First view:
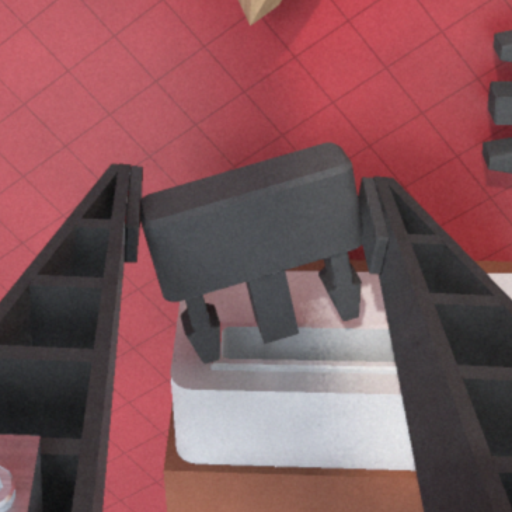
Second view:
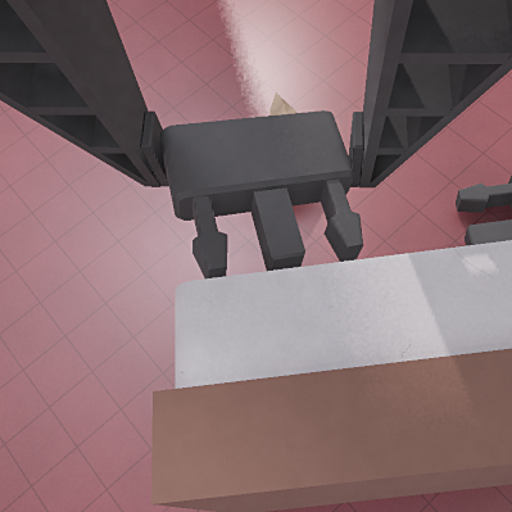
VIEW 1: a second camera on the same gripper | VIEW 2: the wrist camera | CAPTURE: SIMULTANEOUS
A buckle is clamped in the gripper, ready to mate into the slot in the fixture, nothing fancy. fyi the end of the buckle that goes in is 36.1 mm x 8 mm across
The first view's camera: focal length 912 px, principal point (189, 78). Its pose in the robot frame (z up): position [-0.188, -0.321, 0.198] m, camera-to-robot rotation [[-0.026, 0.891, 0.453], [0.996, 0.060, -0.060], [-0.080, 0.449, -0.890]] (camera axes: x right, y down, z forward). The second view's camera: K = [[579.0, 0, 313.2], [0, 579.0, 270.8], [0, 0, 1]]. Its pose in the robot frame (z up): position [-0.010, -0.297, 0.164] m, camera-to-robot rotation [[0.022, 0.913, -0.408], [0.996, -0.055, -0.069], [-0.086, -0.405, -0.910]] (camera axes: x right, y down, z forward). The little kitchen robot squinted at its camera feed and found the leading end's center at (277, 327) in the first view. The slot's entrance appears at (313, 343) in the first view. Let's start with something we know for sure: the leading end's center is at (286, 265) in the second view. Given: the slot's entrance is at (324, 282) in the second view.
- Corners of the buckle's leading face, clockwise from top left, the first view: (195, 338), (347, 292), (360, 316), (203, 364)
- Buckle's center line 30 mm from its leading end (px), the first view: (248, 206)
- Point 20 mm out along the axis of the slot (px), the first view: (314, 264)
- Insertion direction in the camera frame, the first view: [0.05, 0.89, 0.45]
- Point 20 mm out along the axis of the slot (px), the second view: (314, 198)
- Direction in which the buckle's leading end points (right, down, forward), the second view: [0.27, 0.87, -0.41]
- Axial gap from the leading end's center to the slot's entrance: 4.6 mm
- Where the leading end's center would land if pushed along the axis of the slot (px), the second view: (288, 285)
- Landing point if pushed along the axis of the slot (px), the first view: (277, 345)
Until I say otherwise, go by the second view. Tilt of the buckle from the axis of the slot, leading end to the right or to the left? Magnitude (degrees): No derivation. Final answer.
Right, 10°
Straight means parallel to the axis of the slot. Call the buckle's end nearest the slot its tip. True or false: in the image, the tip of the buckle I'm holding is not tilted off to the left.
True
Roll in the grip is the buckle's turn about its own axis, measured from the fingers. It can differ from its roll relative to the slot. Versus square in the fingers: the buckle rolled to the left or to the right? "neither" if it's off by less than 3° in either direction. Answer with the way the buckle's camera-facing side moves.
Right
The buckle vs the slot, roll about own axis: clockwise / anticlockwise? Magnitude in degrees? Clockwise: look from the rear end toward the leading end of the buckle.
Anticlockwise, 15°
